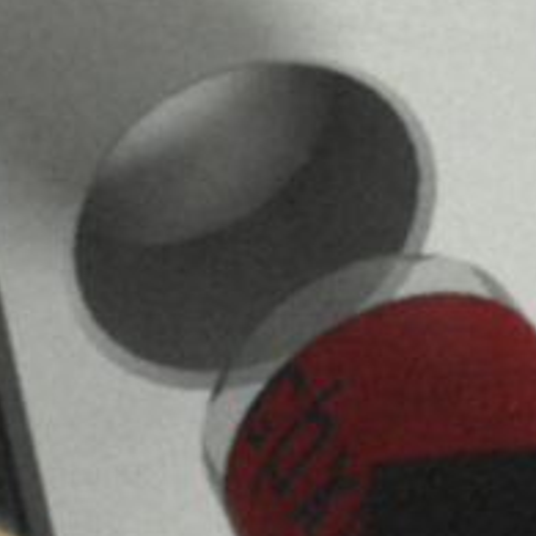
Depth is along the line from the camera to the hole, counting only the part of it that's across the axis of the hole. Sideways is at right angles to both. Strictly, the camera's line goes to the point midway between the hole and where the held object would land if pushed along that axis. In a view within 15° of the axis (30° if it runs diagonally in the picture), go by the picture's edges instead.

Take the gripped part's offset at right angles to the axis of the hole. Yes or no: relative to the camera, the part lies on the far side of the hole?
Yes
